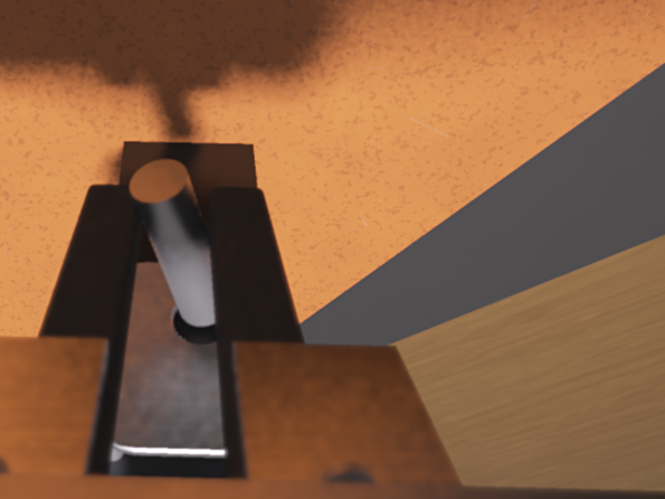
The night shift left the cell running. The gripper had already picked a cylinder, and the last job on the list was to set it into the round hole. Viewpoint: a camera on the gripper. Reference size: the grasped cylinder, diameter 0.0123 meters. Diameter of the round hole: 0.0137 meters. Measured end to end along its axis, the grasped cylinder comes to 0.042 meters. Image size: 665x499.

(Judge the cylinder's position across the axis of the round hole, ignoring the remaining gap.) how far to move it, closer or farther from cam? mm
farther, 3 mm

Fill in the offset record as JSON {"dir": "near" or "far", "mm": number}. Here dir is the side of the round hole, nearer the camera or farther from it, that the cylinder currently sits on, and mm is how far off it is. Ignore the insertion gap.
{"dir": "near", "mm": 3}

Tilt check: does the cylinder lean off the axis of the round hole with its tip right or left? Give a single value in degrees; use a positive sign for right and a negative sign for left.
15

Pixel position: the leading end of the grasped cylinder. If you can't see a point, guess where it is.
(204, 303)

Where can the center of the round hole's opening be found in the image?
(200, 318)

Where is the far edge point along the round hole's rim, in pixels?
(201, 296)

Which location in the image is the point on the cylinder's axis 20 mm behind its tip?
(184, 249)

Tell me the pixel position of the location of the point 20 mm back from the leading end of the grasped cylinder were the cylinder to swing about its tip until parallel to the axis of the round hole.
(207, 248)

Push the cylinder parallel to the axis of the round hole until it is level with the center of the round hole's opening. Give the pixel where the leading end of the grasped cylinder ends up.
(203, 328)

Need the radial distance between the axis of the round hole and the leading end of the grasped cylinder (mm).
3 mm
